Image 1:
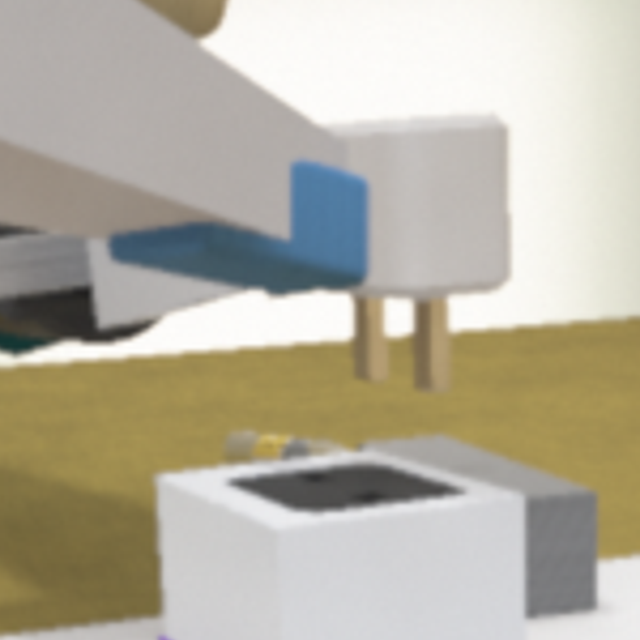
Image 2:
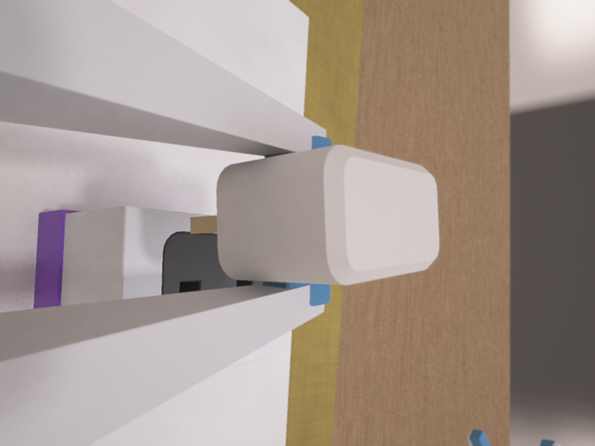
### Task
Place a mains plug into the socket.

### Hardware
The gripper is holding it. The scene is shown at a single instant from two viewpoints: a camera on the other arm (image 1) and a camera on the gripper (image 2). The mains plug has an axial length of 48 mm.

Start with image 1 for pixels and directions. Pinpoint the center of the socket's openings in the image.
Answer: (341, 486)
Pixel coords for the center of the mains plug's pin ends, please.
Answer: (400, 385)
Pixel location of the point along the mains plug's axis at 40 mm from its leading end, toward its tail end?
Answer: (393, 166)
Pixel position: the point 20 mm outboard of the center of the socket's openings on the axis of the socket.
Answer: (337, 375)
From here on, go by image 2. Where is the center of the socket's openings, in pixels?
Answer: (219, 288)
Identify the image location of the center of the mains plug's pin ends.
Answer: (231, 225)
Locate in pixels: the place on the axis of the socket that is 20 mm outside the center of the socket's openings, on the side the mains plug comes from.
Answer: (268, 291)
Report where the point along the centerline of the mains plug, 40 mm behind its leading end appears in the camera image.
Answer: (362, 217)
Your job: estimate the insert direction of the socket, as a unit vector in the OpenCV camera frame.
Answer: [-0.78, 0.05, 0.62]
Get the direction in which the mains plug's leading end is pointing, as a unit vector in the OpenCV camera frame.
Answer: [-0.78, 0.05, 0.62]
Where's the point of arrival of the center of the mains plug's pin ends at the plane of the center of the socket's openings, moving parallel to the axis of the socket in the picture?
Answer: (194, 228)
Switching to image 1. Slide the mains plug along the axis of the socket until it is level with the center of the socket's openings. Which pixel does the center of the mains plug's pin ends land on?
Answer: (403, 467)
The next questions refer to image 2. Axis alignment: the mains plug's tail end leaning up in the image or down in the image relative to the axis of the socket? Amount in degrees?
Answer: 0 degrees
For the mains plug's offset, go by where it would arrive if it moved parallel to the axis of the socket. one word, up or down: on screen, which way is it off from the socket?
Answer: up
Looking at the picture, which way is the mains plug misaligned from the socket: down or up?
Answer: Up
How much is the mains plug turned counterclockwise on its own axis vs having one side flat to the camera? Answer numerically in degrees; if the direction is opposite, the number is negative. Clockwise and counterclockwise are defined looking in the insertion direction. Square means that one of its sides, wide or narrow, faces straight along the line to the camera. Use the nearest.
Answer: -2
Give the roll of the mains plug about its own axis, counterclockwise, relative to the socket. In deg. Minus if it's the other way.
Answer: 4
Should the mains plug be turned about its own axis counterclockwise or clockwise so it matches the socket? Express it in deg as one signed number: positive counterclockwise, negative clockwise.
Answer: -4
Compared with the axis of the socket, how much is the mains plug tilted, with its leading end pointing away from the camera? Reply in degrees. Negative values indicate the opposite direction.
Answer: 0
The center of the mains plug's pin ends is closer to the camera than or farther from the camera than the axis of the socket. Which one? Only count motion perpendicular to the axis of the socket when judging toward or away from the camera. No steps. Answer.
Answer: Closer
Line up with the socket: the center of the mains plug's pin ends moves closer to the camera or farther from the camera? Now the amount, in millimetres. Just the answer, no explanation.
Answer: Farther, 10 mm
